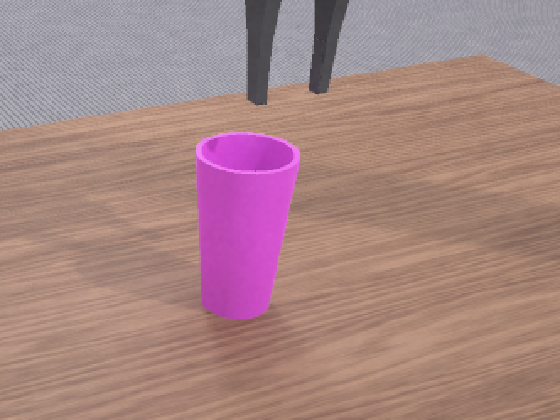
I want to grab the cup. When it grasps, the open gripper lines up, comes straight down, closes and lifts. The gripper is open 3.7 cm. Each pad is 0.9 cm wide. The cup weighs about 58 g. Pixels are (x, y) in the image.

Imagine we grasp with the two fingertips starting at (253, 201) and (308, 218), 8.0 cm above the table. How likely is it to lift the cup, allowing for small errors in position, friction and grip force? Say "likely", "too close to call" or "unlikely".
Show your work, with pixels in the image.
Way in: clear.
The fingers overlap it by 2.6 cm from their tips.
Width at the pads: 0.9 cm
Once gripped, the pads press on it head-on.
Weight: about 58 g
Center of mass: (241, 230), 2.9 cm horizontally from the middle of where it's gripped
The pads can hold that.
Answer: likely
